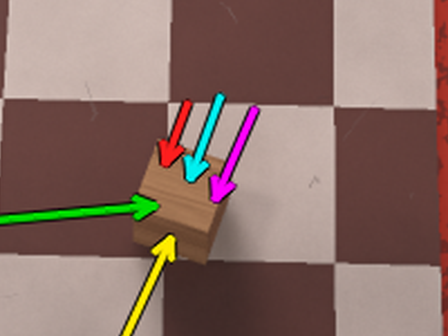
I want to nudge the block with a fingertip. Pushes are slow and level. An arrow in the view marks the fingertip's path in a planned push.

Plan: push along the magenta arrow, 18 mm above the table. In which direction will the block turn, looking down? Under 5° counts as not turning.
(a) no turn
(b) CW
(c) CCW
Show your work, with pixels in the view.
The push goes from [254, 109] to [215, 198].
In the view, it goes mostly down.
The center of mass is at [182, 202].
The push's line passes right of the center of mass.
Pushing down, right of the center of mass, turns it clockwise.
Answer: b
